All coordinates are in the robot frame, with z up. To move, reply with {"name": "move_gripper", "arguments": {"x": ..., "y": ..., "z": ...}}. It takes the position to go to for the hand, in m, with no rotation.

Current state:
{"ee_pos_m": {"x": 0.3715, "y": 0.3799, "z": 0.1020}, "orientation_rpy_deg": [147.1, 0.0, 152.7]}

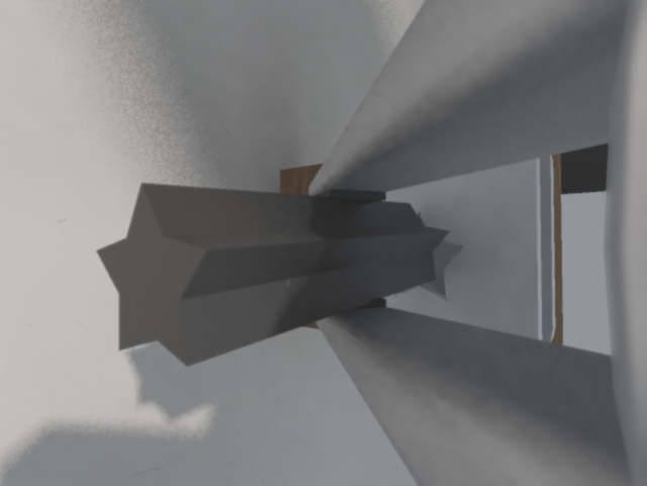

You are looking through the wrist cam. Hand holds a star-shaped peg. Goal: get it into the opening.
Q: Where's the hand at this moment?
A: {"x": 0.3715, "y": 0.3799, "z": 0.1020}
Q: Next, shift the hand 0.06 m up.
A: {"name": "move_gripper", "arguments": {"x": 0.3715, "y": 0.3799, "z": 0.1620}}
